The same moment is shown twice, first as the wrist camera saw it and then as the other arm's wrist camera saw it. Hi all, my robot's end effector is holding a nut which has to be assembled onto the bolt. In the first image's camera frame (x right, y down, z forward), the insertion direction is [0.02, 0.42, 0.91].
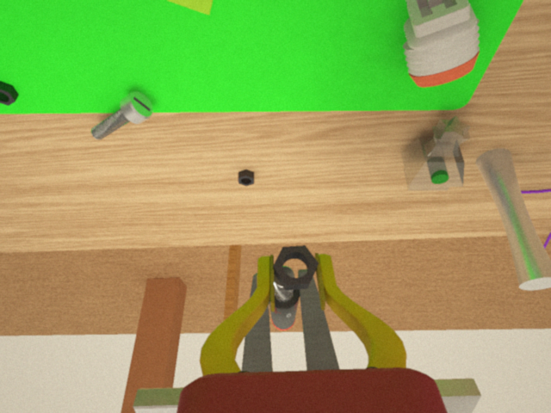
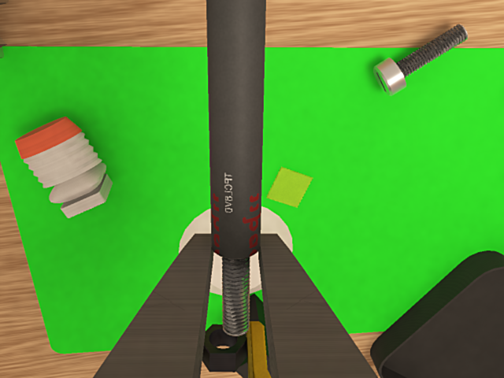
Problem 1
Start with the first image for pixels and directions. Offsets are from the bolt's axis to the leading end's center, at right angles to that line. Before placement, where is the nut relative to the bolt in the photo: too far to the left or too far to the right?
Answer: It's too far to the right.
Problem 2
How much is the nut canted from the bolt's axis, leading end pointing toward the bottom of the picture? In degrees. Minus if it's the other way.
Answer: 2
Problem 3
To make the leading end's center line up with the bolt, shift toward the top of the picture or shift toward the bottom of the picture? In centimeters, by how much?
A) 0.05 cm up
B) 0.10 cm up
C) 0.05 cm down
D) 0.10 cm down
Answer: D
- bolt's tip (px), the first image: (283, 276)
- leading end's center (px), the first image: (294, 270)
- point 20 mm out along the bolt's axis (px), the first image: (283, 263)
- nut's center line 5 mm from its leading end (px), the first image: (295, 267)
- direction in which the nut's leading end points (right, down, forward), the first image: [-0.01, 0.44, 0.90]
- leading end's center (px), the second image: (223, 338)
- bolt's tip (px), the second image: (235, 327)
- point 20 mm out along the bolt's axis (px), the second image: (235, 370)
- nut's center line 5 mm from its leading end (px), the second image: (223, 348)
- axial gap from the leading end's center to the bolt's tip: 0.51 cm
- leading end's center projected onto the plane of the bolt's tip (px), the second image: (223, 326)
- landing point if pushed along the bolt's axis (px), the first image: (294, 274)
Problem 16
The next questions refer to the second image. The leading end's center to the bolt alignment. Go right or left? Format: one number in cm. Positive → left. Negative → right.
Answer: -0.46
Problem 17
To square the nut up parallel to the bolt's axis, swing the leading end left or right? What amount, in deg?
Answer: 2° left
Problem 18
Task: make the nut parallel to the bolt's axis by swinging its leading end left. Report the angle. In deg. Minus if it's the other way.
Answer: 2
